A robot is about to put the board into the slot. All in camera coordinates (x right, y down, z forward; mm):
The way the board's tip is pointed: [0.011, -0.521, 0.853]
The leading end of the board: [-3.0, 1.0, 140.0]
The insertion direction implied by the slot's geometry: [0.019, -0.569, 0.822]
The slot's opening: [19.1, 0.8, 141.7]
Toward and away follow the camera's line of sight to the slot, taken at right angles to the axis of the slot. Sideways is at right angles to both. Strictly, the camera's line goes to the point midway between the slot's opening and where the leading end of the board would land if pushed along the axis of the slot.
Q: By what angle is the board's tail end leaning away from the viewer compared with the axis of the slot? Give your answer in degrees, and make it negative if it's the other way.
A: -3
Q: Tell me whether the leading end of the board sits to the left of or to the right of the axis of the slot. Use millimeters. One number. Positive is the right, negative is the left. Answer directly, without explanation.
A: -22.0
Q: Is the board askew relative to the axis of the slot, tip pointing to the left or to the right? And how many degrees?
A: 1° left
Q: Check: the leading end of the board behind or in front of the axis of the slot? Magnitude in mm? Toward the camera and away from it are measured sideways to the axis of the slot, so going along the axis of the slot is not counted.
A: 2.4 mm in front
